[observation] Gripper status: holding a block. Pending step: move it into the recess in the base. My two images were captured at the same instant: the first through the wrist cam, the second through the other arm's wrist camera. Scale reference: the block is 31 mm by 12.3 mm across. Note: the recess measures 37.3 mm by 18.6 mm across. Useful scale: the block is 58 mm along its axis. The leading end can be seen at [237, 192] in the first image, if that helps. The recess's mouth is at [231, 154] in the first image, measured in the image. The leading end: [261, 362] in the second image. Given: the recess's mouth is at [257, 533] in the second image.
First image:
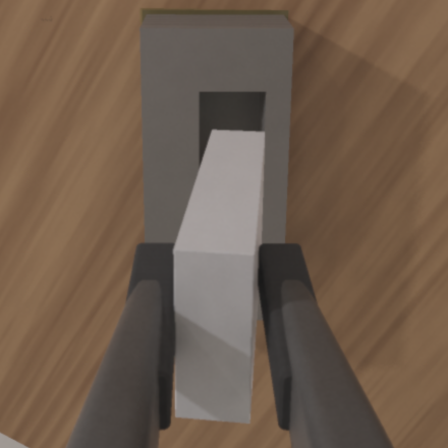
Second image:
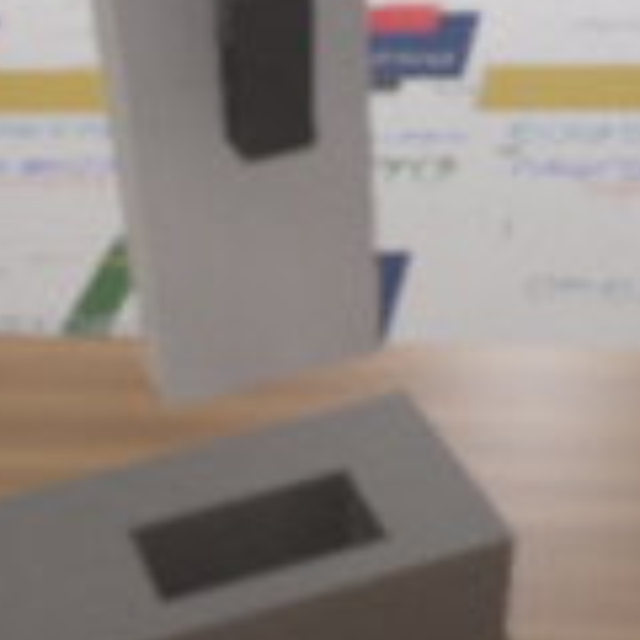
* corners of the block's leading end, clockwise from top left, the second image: [145, 369], [347, 318], [380, 354], [170, 408]
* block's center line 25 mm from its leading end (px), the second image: [245, 189]
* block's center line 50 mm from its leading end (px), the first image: [217, 311]
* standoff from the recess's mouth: 31.2 mm
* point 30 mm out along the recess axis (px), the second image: [246, 373]

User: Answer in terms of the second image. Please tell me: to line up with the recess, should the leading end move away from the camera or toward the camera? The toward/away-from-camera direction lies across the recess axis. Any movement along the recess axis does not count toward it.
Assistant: toward

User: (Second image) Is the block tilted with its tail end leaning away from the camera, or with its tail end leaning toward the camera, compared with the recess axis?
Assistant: away
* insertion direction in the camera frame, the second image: [0.07, 0.68, 0.73]
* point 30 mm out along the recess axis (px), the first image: [236, 198]
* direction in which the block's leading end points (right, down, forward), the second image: [0.11, 0.75, 0.65]
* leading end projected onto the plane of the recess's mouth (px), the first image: [231, 147]
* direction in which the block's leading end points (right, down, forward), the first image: [0.12, -0.28, 0.95]
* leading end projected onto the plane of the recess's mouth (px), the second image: [271, 529]

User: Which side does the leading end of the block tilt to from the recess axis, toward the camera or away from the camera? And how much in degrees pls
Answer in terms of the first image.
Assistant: away, 1.0°
